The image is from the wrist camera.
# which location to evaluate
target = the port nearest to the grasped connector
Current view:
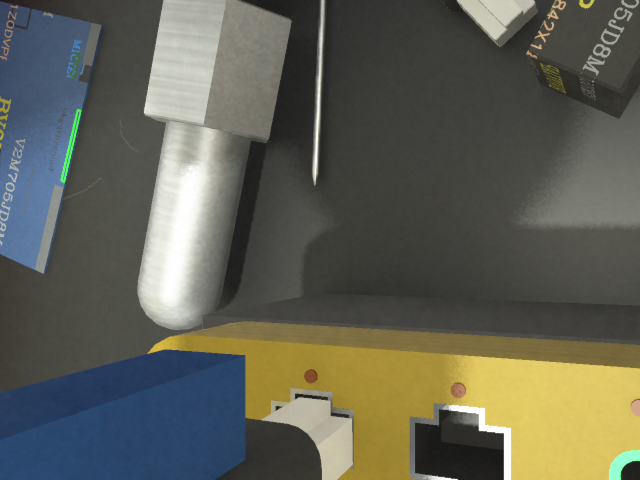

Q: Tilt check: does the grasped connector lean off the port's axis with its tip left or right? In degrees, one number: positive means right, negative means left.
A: 1
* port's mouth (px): (311, 433)
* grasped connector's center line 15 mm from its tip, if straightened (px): (266, 469)
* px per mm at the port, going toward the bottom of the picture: 6.8
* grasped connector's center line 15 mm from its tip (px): (264, 474)
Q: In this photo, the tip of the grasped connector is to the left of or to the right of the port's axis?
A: right
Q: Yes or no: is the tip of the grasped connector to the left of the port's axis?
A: no
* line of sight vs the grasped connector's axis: 32 deg
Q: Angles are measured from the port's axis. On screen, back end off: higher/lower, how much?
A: Lower, 2°
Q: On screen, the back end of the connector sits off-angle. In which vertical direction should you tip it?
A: Up
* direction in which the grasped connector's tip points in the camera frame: [0.42, -0.04, 0.90]
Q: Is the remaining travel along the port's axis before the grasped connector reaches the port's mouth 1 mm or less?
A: yes
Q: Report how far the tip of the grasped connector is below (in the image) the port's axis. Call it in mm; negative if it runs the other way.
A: 0.1
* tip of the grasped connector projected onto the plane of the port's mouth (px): (317, 435)
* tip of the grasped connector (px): (316, 435)
